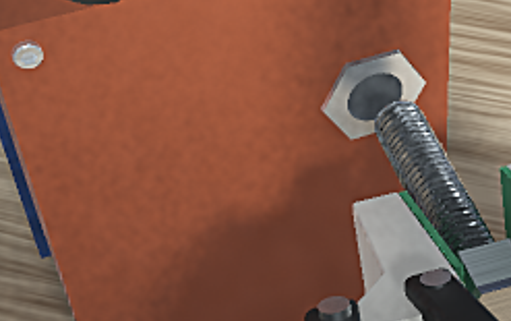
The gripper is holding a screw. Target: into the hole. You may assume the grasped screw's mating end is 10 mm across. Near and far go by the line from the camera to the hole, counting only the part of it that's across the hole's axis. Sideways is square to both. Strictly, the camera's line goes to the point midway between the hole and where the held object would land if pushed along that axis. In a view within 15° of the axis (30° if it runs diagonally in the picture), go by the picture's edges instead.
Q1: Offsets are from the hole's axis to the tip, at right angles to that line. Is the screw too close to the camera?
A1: No.

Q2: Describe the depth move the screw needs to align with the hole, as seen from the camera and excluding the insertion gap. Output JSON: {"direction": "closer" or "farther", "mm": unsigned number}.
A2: {"direction": "closer", "mm": 2}

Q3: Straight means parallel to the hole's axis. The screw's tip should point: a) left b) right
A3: a

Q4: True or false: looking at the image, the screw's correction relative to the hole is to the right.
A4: False

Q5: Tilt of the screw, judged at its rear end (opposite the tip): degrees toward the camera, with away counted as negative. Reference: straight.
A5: 7°
